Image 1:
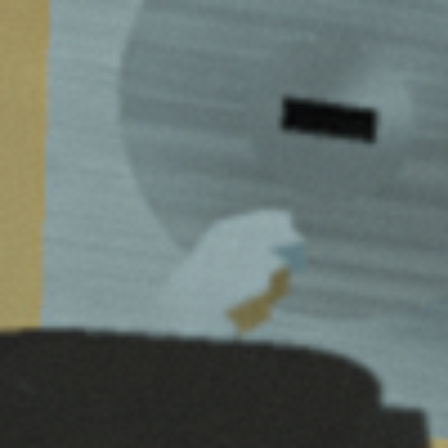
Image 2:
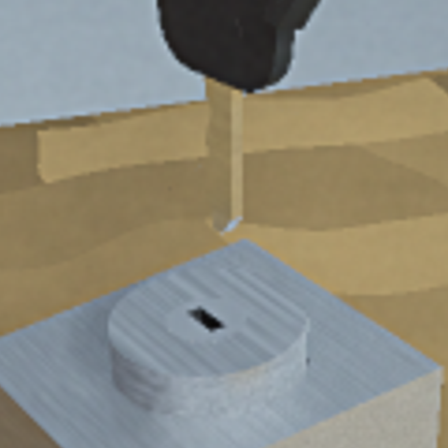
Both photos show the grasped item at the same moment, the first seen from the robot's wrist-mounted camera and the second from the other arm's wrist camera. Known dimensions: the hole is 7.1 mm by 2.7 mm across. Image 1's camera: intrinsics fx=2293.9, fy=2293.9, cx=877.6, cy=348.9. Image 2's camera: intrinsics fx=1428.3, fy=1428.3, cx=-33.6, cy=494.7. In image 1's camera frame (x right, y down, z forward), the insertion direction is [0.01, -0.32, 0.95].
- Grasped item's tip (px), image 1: x=277, y=226
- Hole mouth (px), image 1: x=329, y=119
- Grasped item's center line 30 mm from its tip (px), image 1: x=149, y=398
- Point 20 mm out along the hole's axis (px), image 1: x=257, y=189
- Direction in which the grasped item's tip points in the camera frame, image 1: [0.00, -0.38, 0.93]
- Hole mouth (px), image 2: x=206, y=319
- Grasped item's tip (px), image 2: x=223, y=229
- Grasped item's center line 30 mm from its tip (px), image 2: x=222, y=36
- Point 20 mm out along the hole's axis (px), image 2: x=200, y=207
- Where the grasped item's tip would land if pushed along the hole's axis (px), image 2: x=226, y=310
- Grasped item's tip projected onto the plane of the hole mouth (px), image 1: x=328, y=172

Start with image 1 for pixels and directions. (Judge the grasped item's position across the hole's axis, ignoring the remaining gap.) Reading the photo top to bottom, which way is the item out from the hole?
Toward the bottom

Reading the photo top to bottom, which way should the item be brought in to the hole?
Toward the top

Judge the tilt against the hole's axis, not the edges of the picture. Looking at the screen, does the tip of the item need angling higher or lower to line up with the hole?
Lower

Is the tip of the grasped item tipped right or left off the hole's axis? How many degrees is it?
Left, 1 degree

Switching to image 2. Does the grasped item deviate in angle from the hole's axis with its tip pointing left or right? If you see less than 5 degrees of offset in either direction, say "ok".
ok

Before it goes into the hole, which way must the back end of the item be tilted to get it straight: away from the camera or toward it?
The back end must be tilted 3° toward the camera.

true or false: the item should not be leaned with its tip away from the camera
false
